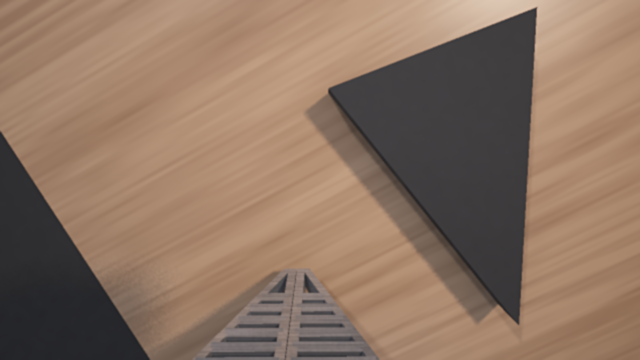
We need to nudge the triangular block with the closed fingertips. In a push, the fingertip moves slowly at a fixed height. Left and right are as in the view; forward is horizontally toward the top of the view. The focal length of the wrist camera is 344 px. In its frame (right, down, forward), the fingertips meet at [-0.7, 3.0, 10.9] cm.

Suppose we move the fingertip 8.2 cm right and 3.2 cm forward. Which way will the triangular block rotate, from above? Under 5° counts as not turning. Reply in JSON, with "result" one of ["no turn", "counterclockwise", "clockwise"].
{"result": "counterclockwise"}

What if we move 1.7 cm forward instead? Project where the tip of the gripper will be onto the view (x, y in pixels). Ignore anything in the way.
[296, 222]

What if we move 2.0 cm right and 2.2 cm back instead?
[358, 339]

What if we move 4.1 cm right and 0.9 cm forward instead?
[428, 248]

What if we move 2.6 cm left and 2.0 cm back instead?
[219, 332]
